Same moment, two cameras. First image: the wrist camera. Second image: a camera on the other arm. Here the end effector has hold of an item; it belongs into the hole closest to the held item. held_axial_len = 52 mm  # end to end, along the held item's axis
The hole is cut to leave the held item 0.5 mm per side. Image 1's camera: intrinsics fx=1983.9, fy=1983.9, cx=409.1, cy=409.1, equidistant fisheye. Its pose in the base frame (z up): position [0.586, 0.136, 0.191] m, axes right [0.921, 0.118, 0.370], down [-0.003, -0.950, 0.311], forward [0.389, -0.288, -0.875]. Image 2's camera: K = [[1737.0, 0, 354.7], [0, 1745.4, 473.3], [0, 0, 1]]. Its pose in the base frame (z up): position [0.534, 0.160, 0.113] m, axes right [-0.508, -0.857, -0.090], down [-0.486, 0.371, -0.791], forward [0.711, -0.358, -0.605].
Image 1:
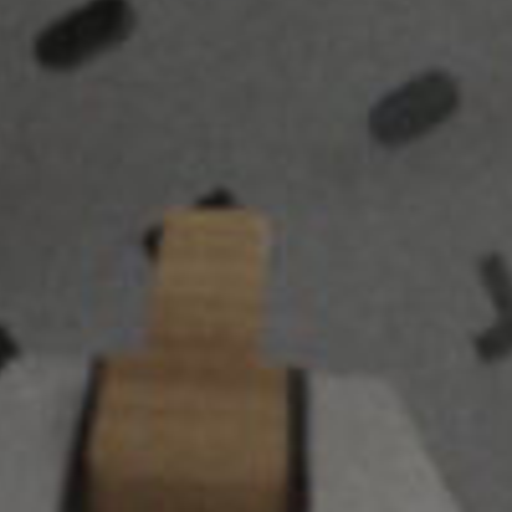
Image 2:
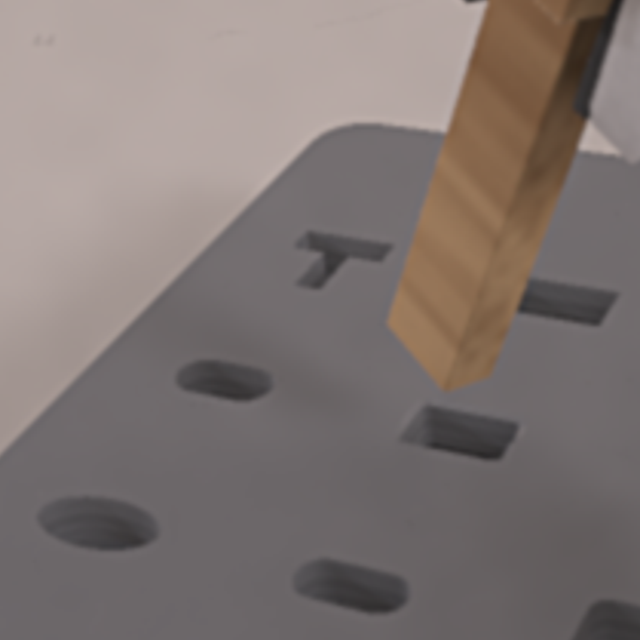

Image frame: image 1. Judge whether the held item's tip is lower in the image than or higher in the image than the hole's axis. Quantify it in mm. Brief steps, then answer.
Tip at (214, 237), hole at (199, 239)
Gap along the axis ≈ 10.1 mm
Pushed straight in, it lands at (183, 211)
Its miss has a component of 29.7 px up in the image
Scale that way ≈ 10.81 px/mm
Offset = 29.7 / 10.81 = 2.7 mm
Answer: 2.7 mm higher
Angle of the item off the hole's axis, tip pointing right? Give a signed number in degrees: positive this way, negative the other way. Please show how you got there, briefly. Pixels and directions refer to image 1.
Tip at (214, 237)
30 mm back along its center line: (198, 395)
If it were straight, that would be at (334, 335)
The difference has a component of 129.8 px left
At about 13.51 px/mm, that's 129.8 / 13.51 = 9.6 mm
Its back end leans asin(9.6 / 30) = 19° that way, so its tip points right
Answer: 19
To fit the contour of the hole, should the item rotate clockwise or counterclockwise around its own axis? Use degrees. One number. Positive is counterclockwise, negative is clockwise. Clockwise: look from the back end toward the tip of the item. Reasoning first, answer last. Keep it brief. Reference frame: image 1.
Across its tip, its midline runs from (164, 234) to (265, 240)
Matched to the hole, that would run from (170, 258) to (260, 216)
So it's rolled about 30° clockwise
Answer: 30
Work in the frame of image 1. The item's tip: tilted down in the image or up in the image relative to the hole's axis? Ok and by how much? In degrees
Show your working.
Tip at (214, 237)
30 mm back along its center line: (198, 395)
If it were straight, that would be at (334, 335)
The difference has a component of 51.3 px down in the image
At about 13.39 px/mm, that's 51.3 / 13.39 = 3.8 mm
Its back end leans asin(3.8 / 30) = 7° that way, so its tip points up in the image
Answer: 7 deg up
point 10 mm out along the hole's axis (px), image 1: (231, 266)
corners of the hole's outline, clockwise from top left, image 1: (139, 239), (229, 184), (258, 238), (169, 293)
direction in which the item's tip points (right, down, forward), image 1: [-0.05, -0.45, 0.89]
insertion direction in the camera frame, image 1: [-0.37, -0.31, 0.88]
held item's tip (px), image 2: (438, 348)
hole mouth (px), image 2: (459, 428)
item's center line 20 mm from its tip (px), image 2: (506, 153)
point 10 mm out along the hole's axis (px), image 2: (453, 329)
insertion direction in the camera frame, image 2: [0.09, 0.79, 0.60]
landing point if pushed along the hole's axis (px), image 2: (446, 448)
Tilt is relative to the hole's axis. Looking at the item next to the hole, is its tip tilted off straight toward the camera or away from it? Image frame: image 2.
Its tip is tilted off away from the camera.
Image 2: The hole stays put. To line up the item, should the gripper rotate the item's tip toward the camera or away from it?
Rotate the tip 10° toward the camera.
